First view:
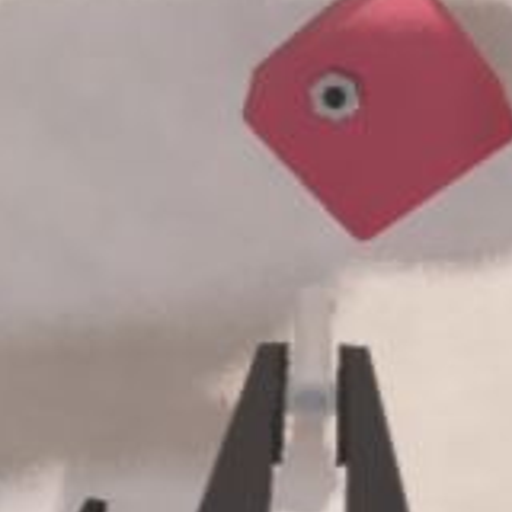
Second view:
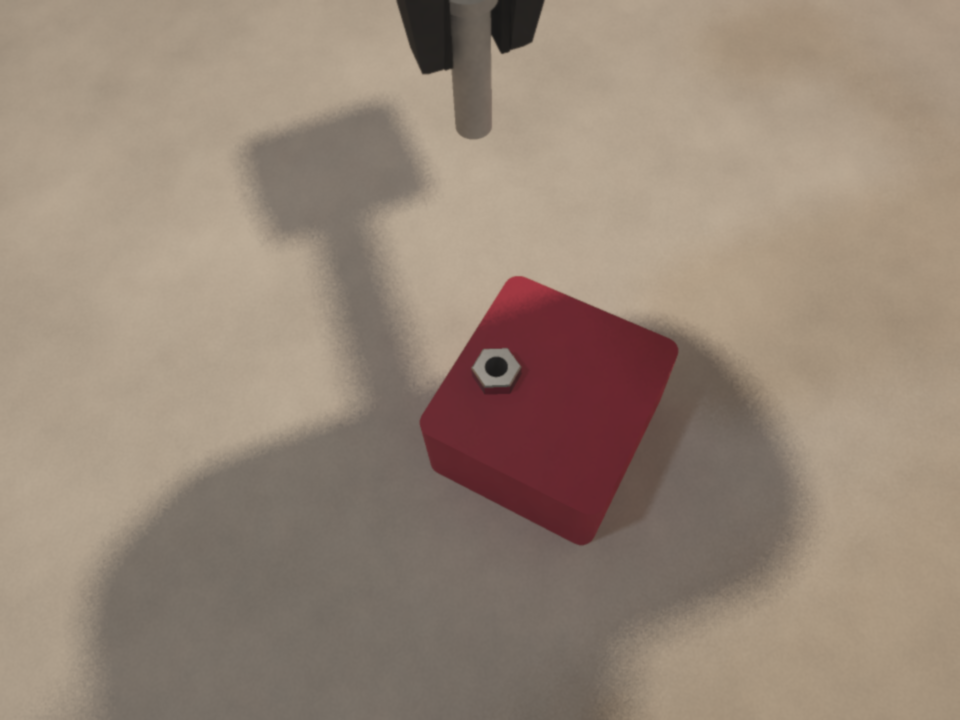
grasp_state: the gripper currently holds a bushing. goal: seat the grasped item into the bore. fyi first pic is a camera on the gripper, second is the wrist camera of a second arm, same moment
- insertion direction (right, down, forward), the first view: [0.02, -0.57, 0.82]
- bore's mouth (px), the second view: (496,366)
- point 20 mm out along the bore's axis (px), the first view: (333,129)
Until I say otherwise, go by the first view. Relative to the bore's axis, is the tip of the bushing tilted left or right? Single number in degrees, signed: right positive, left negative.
-1
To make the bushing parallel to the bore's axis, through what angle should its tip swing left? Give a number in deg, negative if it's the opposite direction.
-1
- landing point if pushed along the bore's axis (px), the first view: (325,102)
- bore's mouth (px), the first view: (334,97)
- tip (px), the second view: (473,125)
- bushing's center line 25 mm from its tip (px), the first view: (311,399)
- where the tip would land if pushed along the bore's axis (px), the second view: (489,373)
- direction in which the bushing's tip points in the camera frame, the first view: [0.00, -0.58, 0.82]
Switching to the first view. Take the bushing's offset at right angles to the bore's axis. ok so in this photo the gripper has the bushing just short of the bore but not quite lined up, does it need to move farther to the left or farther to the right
farther to the right
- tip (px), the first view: (314,299)
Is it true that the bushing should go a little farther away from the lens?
No
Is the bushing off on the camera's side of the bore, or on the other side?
the other side
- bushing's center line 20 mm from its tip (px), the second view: (469,20)
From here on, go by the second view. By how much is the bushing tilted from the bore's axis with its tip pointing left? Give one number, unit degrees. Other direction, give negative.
1
